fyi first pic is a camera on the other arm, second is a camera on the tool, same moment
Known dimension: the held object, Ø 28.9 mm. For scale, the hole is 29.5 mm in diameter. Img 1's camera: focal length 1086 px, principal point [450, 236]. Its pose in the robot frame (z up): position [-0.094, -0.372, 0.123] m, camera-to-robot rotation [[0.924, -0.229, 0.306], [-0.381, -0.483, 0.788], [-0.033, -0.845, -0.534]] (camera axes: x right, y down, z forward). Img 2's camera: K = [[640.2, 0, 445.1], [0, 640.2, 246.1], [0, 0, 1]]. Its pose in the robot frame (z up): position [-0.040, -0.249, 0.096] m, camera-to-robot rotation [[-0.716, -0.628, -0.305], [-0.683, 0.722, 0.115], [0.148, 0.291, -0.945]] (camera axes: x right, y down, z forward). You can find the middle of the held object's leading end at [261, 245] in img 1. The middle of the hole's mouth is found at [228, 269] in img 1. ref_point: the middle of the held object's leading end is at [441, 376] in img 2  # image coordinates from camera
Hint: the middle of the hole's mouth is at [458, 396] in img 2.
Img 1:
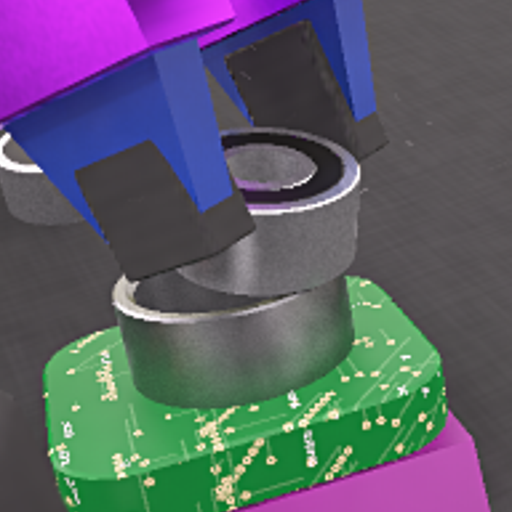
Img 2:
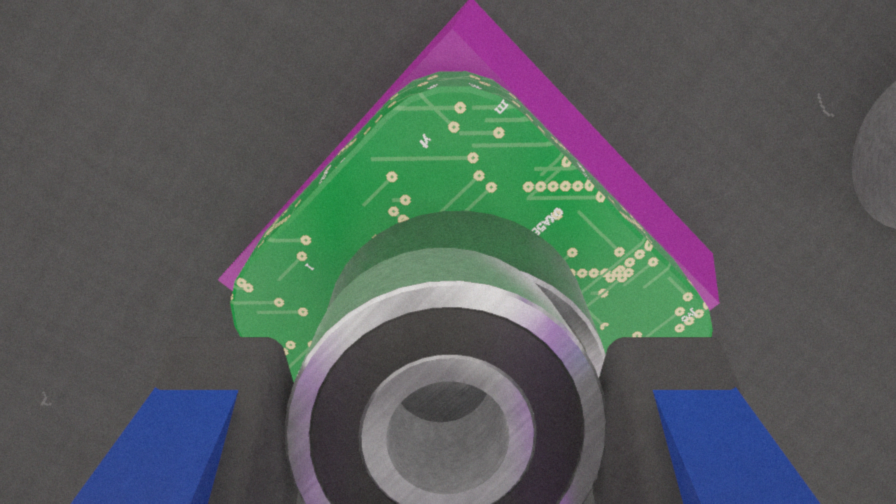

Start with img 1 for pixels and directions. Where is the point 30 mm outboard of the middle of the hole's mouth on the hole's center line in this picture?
[190, 81]
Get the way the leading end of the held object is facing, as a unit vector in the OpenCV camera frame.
[-0.09, 0.87, 0.48]
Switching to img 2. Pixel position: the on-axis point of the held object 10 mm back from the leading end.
[446, 419]
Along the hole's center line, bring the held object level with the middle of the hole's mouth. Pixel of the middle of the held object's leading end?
[441, 357]
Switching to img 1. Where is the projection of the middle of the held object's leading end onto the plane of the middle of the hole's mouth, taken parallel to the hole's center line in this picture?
[265, 266]
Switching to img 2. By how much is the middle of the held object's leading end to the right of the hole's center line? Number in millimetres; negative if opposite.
-1.9
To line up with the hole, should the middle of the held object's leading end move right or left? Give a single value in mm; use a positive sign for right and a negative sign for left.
1.9
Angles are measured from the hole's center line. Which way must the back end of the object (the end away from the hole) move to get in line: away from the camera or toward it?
Away from the camera
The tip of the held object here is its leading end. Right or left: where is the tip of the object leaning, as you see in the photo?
left
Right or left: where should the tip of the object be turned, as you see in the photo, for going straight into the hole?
right
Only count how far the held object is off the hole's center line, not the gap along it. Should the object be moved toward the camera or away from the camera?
away from the camera
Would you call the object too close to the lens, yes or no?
Yes
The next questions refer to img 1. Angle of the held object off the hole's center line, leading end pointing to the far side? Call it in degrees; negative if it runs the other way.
10
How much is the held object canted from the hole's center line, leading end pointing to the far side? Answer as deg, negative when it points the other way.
10
